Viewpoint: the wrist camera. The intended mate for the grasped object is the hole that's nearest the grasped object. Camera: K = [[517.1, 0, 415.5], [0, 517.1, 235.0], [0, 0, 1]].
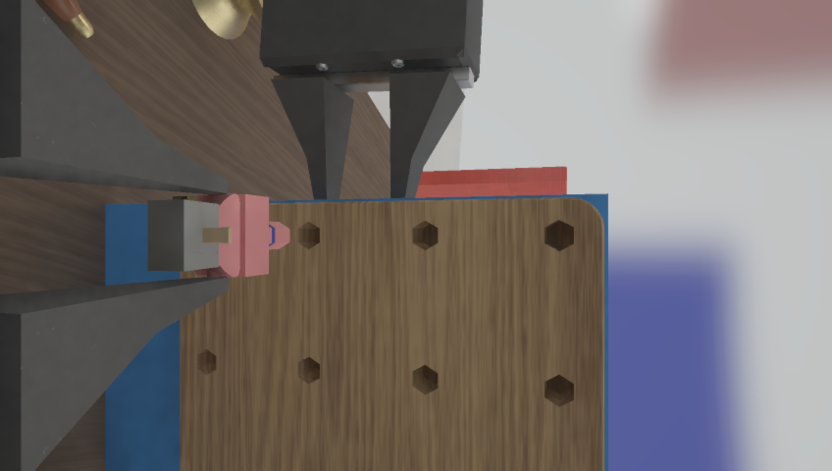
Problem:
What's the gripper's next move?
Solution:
It's lined up and straight, so push it straight in.
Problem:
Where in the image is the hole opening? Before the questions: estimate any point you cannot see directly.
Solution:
(308,235)
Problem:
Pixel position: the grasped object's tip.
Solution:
(279,235)
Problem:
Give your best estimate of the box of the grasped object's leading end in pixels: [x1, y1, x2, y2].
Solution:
[269, 223, 289, 247]
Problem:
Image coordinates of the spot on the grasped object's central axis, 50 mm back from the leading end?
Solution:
(171,235)
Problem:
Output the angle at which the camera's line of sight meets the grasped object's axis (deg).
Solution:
31°
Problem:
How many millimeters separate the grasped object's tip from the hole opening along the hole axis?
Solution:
20.5 mm
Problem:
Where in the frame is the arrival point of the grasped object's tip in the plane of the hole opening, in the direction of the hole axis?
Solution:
(308,235)
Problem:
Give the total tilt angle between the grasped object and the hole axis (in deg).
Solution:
0°
